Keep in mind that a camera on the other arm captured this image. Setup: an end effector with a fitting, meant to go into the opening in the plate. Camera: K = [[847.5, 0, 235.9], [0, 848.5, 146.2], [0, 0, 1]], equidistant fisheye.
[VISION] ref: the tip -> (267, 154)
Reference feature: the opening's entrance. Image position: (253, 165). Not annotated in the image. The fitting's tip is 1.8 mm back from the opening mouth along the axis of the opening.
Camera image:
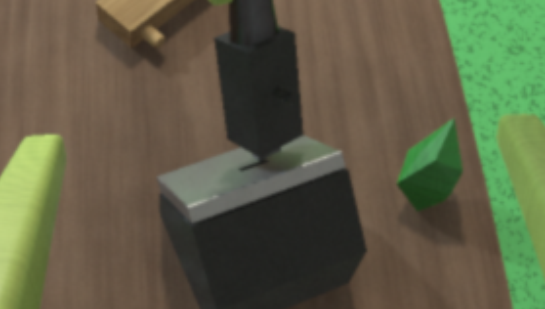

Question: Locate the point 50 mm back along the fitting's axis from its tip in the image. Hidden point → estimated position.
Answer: (251, 10)

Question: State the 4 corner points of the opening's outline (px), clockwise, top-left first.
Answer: (237, 168), (265, 159), (269, 161), (241, 171)

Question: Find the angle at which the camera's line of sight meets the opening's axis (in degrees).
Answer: 73°

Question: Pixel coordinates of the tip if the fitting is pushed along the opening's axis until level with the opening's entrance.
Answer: (268, 159)

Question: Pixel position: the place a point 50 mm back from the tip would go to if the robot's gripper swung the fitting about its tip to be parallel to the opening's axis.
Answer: (227, 3)

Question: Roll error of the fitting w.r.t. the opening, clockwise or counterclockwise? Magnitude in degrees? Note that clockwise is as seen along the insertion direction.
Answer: Hard to tell from this view: probably between 11° counterclockwise and 43° counterclockwise. A closer look or another angle would help.

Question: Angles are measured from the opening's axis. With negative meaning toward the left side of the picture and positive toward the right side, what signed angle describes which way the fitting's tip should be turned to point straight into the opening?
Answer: +7°

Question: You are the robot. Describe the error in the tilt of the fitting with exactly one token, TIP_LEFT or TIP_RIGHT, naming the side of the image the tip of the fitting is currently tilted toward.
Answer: TIP_LEFT

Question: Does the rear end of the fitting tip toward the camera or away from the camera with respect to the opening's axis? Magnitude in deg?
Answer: Toward, 16°
